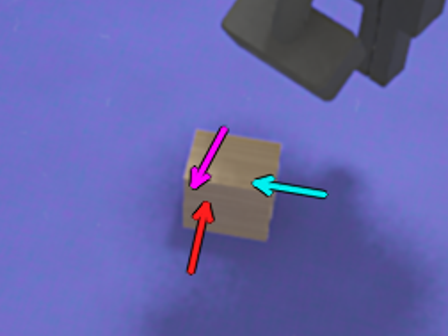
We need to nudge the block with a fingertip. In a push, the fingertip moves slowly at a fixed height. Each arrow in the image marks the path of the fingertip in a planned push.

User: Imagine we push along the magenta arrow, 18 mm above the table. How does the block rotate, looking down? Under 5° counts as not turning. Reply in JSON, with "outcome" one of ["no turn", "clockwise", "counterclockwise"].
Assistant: {"outcome": "counterclockwise"}
